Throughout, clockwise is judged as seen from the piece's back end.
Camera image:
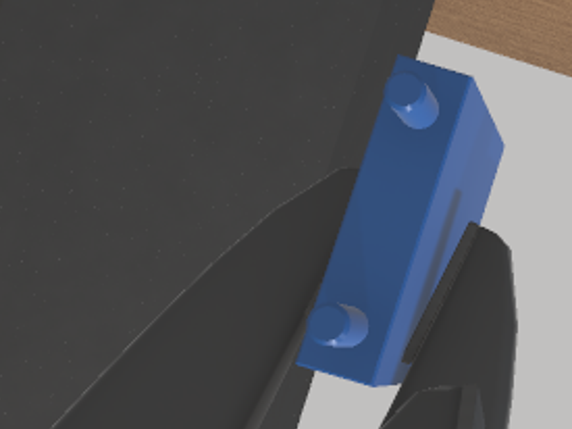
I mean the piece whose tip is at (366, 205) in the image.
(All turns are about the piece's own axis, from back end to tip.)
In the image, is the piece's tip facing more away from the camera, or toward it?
toward

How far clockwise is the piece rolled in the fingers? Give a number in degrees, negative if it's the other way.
+9.2
